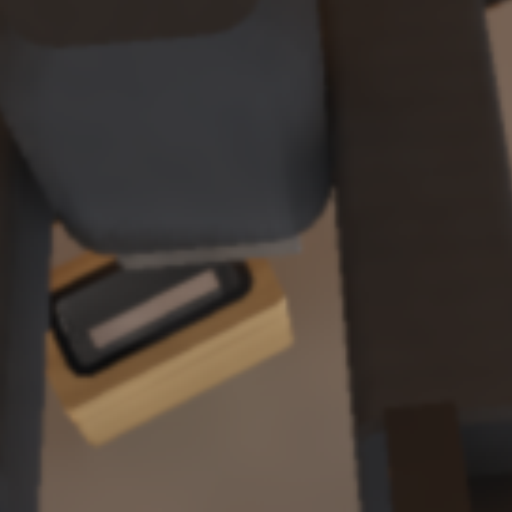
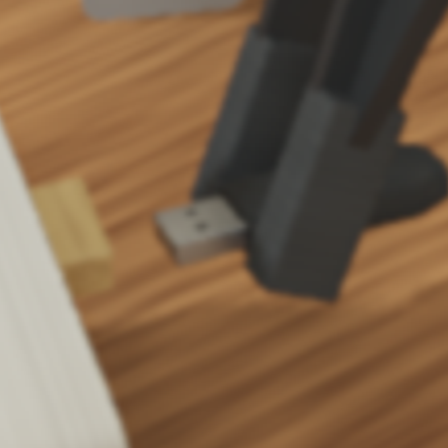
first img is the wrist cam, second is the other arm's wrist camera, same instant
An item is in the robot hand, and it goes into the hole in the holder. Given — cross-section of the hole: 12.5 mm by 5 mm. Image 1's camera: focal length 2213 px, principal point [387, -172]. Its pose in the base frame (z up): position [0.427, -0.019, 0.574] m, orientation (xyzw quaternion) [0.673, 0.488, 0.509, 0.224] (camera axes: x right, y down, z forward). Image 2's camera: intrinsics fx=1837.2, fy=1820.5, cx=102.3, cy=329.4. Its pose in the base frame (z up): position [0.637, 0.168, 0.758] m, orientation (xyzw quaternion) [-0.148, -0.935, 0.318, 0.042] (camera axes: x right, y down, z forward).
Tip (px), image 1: [209, 230]
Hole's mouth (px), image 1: [148, 294]
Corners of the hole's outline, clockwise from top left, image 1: [52, 304], [212, 224], [242, 285], [82, 367]
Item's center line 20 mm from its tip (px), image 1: [183, 143]
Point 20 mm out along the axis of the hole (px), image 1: [114, 220]
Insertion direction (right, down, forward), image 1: [0.01, 0.43, 0.90]
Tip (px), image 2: [164, 240]
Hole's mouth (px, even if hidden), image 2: [96, 232]
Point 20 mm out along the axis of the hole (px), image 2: [213, 203]
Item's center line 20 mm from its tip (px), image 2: [280, 210]
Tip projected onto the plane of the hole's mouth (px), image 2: [106, 255]
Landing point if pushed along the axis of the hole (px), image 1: [220, 265]
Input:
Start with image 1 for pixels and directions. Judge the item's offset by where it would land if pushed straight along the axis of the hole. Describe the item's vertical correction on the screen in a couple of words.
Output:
Move it down
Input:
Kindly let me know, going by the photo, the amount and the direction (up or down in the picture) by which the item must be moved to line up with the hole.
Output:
Down, 2.1 mm
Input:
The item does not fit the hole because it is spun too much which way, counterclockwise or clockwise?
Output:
clockwise
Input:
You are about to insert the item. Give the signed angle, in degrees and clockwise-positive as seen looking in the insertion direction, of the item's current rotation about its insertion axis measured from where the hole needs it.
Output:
+23°
